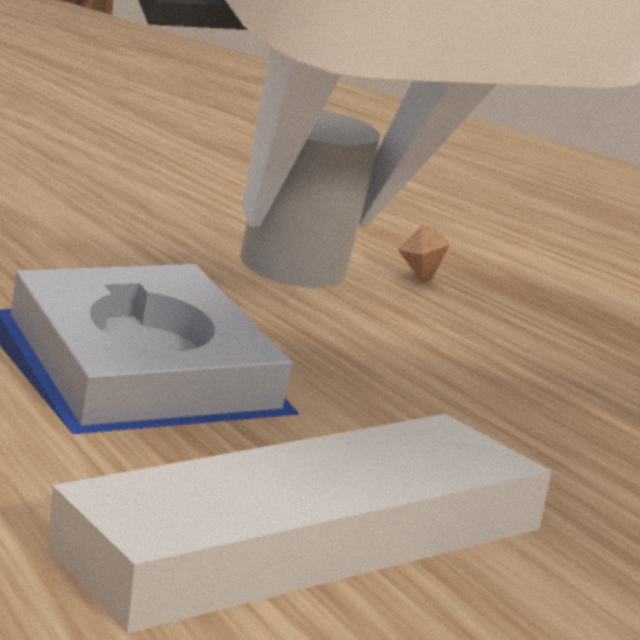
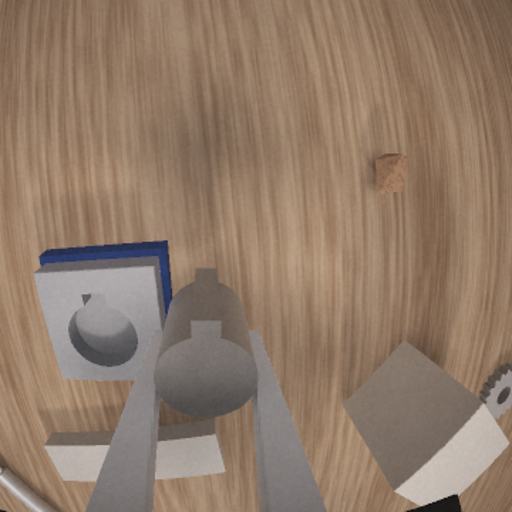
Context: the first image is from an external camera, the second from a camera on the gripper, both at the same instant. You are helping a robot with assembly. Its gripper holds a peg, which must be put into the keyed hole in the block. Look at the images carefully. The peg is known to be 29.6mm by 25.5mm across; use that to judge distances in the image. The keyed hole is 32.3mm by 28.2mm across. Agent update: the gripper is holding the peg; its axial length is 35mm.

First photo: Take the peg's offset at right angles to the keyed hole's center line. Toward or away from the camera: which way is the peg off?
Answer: Away from the camera
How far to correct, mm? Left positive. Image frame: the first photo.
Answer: 29.0 mm
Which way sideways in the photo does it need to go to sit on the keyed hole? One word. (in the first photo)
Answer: left
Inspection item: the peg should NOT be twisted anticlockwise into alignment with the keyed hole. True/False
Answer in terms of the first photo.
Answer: False
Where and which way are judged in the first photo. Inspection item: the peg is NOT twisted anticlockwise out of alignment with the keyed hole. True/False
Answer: True
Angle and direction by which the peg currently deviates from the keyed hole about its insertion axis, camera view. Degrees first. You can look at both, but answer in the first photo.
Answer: 4° clockwise
